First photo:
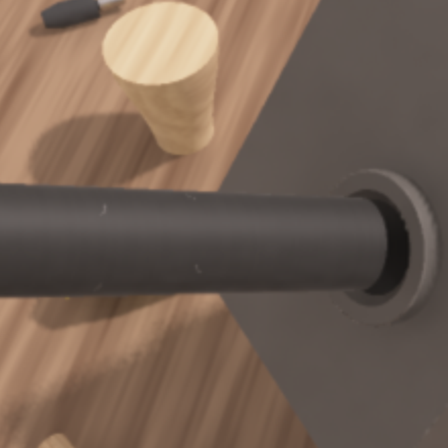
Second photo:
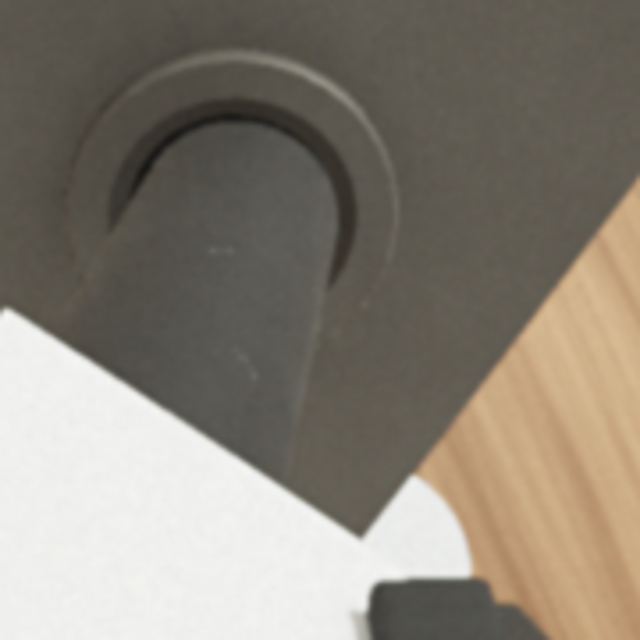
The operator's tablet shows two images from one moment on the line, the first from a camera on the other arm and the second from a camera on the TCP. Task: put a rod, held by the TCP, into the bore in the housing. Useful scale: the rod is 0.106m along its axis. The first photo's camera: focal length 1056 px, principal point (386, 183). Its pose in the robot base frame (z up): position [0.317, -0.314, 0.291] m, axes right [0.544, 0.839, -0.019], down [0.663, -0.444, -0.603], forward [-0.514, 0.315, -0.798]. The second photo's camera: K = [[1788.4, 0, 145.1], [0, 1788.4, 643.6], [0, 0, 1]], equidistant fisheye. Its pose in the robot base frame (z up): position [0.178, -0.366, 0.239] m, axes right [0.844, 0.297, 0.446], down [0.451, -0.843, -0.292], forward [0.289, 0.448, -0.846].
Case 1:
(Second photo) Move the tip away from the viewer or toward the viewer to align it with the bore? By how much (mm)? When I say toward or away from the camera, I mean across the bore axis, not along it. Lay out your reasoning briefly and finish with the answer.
The second photo: tip at (238, 217), bore at (232, 219)
The first photo: tip at (359, 244), bore at (367, 247)
Let g be the gap along the axis, d the offset away from the second photo's camera, and s the offset to the right in the second photo
s ≈ 0.5 mm
In the second photo it looks 0.0 mm out along the axis: 0.3 g + 0.95 d = 0.0
In the first photo it looks 1.6 mm out along the axis: 0.71 g + 0.02 d - 0.71 s = 1.6
Solving: g = 2.8 mm, d = -0.9 mm
Answer: 0.9 mm away
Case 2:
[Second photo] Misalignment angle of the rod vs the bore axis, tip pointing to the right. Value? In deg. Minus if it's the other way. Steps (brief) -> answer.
Tip at (238, 217)
50 mm back along its center line: (158, 420)
If it were straight, that would be at (287, 440)
The difference has a component of 122.4 px to the left
At about 14.96 px/mm, that's 122.4 / 14.96 = 8.2 mm
Its tail end leans asin(8.2 / 50) = 9° that way, so its tip points to the right
Answer: 9
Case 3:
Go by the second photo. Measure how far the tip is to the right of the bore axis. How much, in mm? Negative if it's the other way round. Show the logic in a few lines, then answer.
Tip at (238, 217), bore at (232, 219)
Gap along the axis ≈ 2.9 mm
Pushed straight in, it lands at (236, 208)
Its miss has a component of 5.7 px to the right
Scale that way ≈ 10.64 px/mm
Offset = 5.7 / 10.64 = 0.5 mm
Answer: 0.5
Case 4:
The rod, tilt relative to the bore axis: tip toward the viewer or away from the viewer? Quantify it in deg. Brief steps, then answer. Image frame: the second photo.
Tip at (238, 217)
50 mm back along its center line: (158, 420)
If it were straight, that would be at (287, 440)
The difference has a component of 41.6 px toward the viewer
At about 13.63 px/mm, that's 41.6 / 13.63 = 3.1 mm
Its tail end leans asin(3.1 / 50) = 4° that way, so its tip points away from the viewer
Answer: 4 degrees away
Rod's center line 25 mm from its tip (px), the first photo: (248, 242)
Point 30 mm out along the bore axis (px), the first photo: (250, 256)
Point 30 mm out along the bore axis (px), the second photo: (257, 332)
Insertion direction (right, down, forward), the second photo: [-0.02, -0.51, 0.86]
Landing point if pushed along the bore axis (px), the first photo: (369, 243)
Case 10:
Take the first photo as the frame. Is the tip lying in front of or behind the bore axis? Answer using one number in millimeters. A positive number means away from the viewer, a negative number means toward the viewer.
-0.6
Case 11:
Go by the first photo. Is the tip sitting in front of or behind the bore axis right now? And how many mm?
0.6 mm in front
